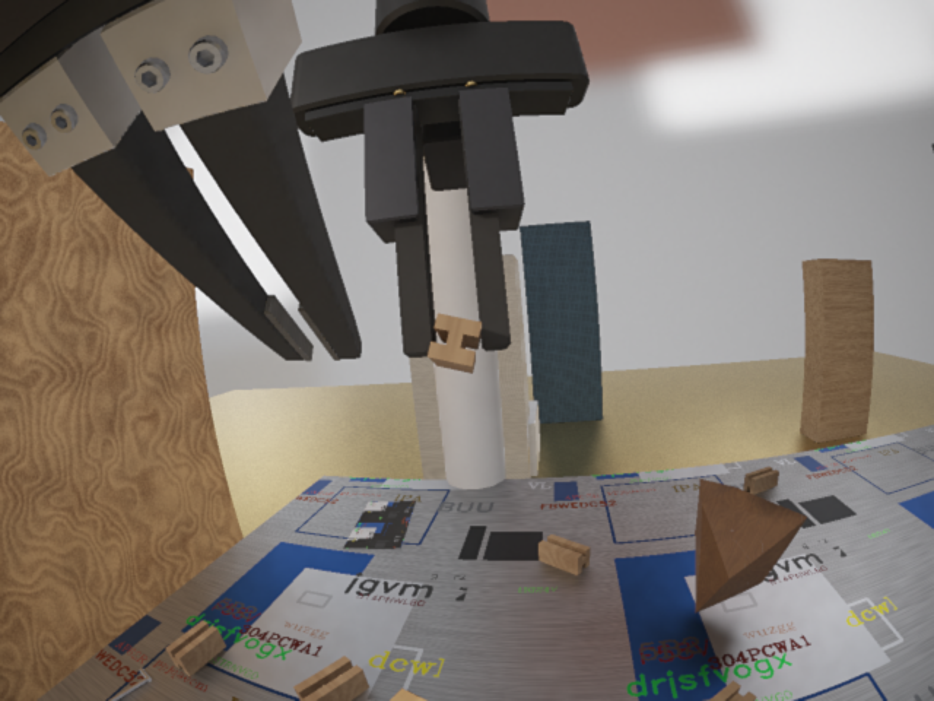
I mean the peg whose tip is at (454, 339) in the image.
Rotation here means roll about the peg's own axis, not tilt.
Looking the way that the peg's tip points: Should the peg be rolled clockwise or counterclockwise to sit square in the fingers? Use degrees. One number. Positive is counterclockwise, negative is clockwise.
-17
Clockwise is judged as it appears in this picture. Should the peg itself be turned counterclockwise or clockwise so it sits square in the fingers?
counterclockwise
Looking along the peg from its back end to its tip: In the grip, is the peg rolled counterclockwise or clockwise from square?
counterclockwise
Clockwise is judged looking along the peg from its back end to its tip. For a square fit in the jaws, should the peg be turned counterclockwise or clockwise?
clockwise
